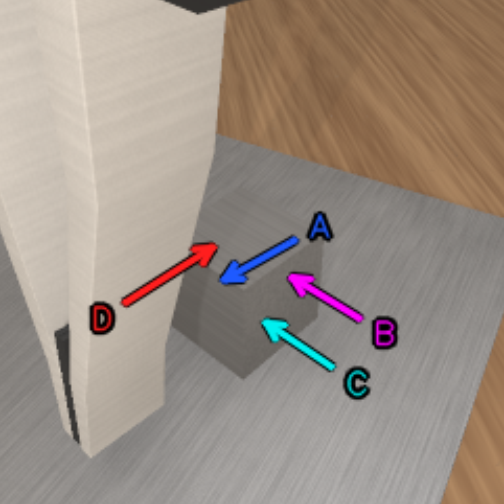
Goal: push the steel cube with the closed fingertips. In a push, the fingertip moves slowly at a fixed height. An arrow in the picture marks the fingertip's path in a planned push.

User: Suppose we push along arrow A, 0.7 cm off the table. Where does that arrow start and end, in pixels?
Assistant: From (294, 240) to (224, 279)

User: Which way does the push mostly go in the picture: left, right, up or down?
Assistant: left

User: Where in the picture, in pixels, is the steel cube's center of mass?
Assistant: (242, 277)

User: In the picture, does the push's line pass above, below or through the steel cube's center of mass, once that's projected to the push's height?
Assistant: Above it

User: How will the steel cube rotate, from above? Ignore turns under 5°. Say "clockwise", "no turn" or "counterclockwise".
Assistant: counterclockwise
